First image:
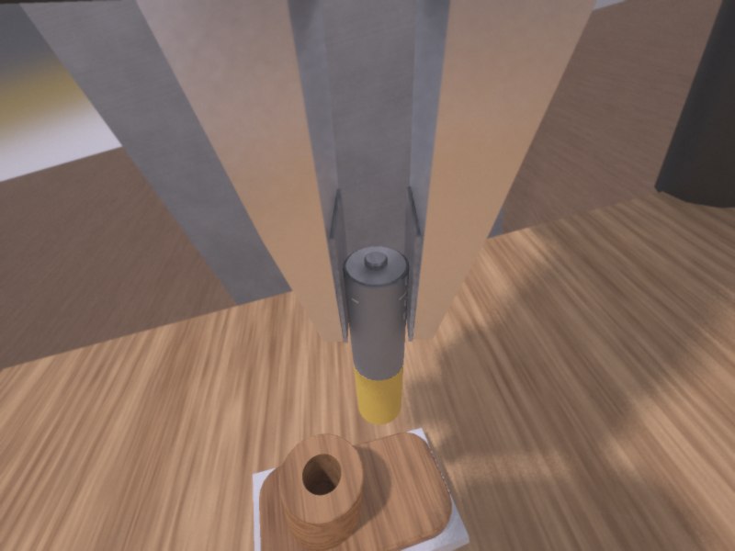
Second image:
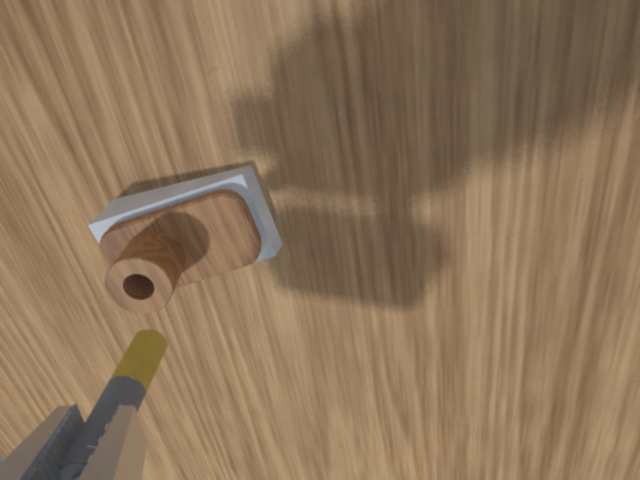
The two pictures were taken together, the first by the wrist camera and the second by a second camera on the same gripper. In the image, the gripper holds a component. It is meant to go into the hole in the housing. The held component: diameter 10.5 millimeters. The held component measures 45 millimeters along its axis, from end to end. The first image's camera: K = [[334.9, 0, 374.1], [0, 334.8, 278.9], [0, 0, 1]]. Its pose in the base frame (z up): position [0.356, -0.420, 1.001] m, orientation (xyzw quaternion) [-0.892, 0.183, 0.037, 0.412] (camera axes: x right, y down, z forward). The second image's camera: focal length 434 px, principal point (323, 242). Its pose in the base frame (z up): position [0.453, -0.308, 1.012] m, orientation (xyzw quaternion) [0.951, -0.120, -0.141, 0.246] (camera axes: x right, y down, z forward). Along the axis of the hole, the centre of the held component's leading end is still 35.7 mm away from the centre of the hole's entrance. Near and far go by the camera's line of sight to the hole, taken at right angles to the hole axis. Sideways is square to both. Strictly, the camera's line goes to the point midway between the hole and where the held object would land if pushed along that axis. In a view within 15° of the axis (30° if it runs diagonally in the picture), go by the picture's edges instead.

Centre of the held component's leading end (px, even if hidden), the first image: (379, 404)
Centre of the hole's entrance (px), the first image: (321, 473)
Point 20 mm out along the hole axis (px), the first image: (319, 440)
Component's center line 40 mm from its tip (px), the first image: (376, 282)
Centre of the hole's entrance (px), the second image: (138, 287)
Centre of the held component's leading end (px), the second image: (151, 341)
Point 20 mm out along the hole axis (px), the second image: (120, 317)
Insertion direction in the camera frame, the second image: [-0.07, -0.43, 0.90]
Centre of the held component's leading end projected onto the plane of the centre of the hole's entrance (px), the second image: (177, 282)
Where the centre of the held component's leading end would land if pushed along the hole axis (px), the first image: (371, 470)

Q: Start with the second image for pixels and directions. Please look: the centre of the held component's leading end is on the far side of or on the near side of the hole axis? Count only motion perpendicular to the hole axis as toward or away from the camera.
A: Near side

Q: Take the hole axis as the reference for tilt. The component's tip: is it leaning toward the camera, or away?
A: toward

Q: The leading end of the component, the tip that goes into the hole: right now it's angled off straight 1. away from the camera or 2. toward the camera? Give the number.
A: 2

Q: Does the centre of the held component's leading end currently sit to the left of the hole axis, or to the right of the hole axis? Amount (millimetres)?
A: Right, 12.0 mm

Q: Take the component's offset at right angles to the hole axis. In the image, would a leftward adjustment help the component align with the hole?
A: Yes

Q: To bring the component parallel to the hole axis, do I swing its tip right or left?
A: Left

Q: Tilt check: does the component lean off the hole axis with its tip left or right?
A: Right
